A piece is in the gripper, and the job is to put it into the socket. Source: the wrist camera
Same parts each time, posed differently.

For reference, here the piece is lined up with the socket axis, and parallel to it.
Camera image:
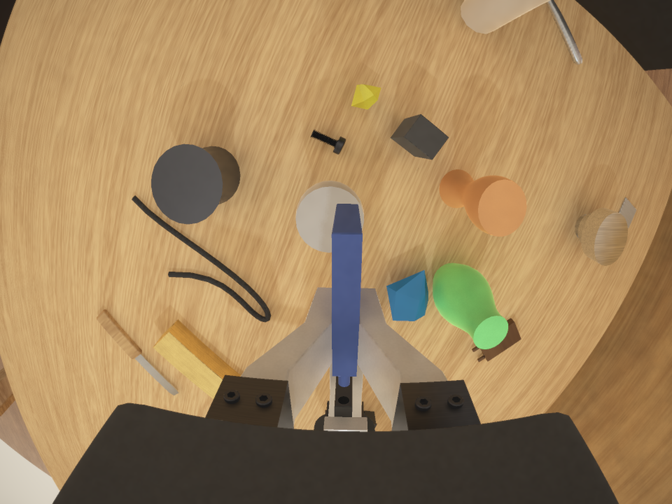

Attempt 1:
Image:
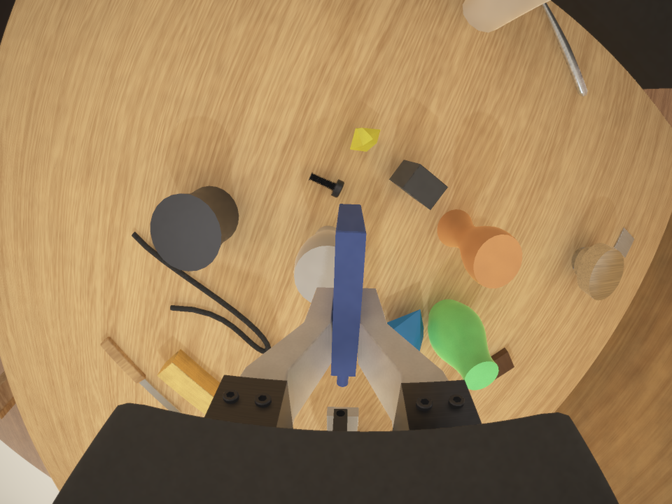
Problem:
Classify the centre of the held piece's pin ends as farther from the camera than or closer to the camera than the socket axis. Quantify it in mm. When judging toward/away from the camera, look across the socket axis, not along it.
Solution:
farther, 8.0 mm
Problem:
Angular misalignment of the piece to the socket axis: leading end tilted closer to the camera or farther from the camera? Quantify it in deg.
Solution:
closer, 0.8°
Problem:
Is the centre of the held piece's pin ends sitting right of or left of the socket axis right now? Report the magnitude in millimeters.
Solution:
right, 0.7 mm

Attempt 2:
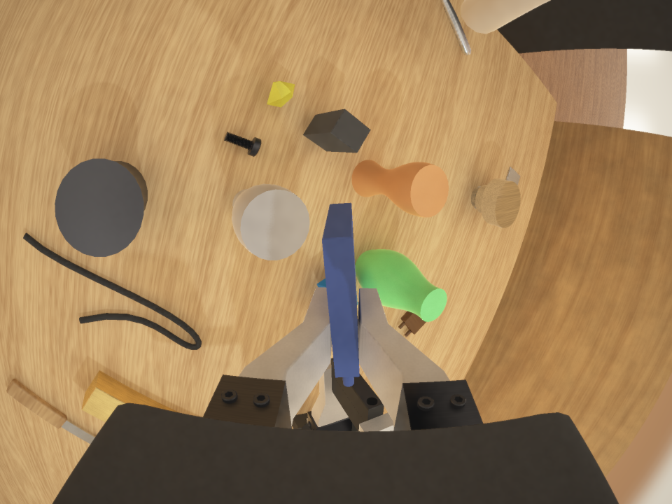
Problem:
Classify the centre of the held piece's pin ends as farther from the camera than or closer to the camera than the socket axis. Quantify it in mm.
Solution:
farther, 4.3 mm
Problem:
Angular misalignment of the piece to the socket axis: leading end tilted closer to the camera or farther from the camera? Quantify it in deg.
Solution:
farther, 1.7°
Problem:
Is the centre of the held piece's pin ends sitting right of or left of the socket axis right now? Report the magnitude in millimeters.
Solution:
left, 3.3 mm

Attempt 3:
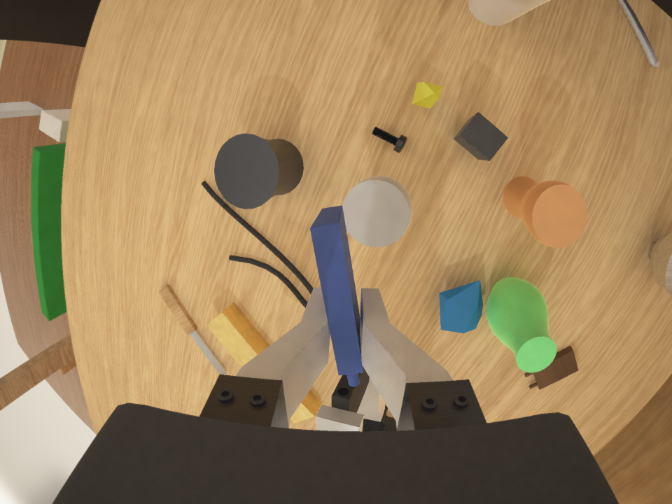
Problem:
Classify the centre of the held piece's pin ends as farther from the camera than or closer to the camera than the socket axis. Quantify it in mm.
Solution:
0.0 mm
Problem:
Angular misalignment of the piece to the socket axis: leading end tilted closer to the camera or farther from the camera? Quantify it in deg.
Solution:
closer, 3.3°
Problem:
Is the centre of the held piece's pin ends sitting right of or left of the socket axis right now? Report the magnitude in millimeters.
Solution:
0.0 mm

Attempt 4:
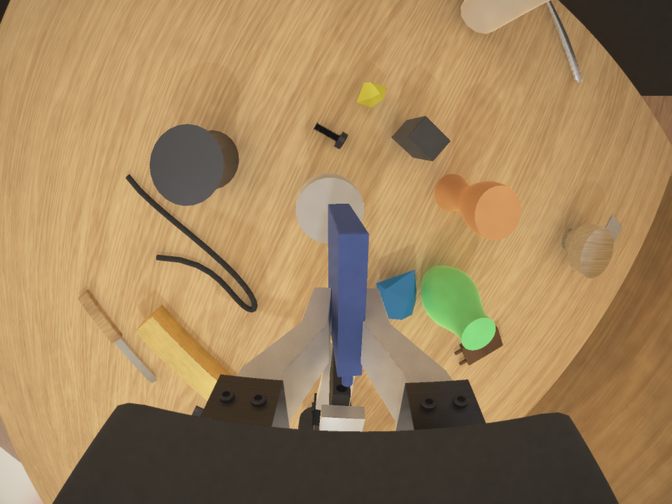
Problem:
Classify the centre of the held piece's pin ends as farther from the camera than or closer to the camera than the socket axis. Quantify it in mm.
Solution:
closer, 2.5 mm
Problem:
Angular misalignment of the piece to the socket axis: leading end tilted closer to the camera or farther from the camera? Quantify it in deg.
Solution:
farther, 0.8°
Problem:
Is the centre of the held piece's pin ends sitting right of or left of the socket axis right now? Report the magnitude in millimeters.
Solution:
right, 0.4 mm

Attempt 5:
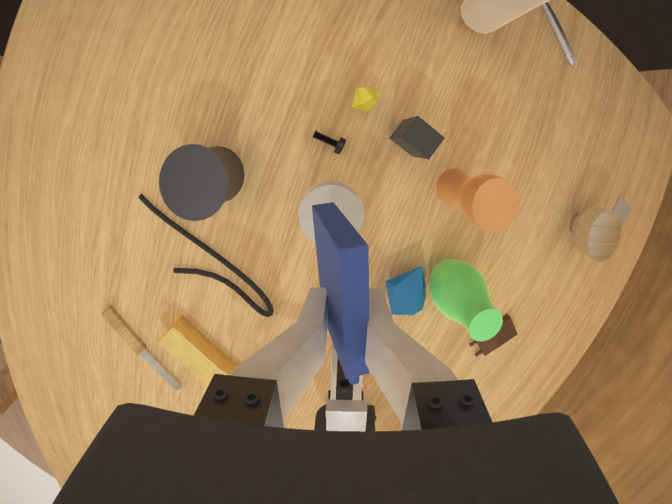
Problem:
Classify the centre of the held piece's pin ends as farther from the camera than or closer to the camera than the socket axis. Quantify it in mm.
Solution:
closer, 8.2 mm
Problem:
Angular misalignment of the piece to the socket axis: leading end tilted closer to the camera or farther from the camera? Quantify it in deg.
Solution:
farther, 6.7°
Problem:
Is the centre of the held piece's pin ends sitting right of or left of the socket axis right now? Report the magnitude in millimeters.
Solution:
left, 0.4 mm

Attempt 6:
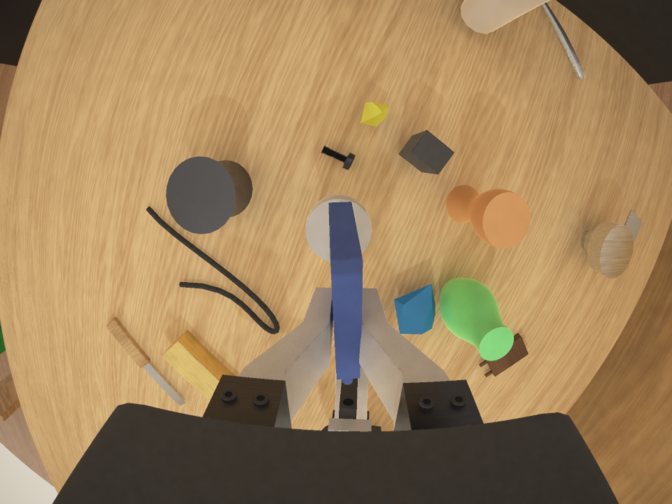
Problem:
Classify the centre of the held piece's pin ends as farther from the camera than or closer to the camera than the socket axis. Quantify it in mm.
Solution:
farther, 3.1 mm
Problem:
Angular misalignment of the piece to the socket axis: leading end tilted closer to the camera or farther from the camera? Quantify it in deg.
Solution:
farther, 14.7°
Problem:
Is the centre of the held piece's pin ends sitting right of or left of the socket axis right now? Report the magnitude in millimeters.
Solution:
left, 2.3 mm

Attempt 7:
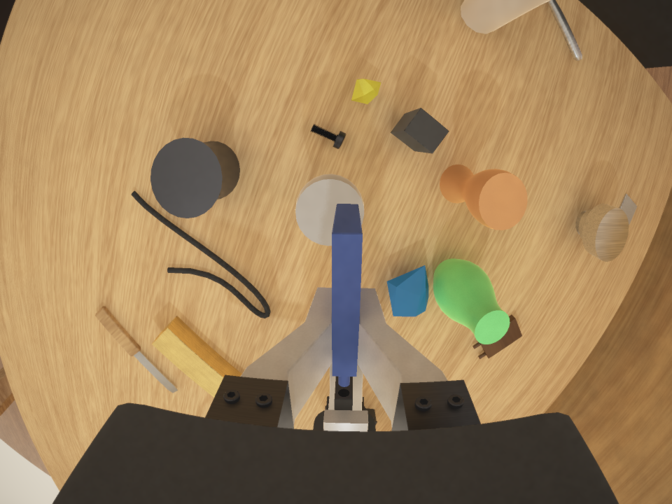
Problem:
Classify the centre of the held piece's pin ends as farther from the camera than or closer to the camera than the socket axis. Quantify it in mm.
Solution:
0.0 mm
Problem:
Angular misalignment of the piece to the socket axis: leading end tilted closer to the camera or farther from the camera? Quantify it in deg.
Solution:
0.0°
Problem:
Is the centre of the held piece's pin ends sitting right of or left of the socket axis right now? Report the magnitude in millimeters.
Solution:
0.0 mm
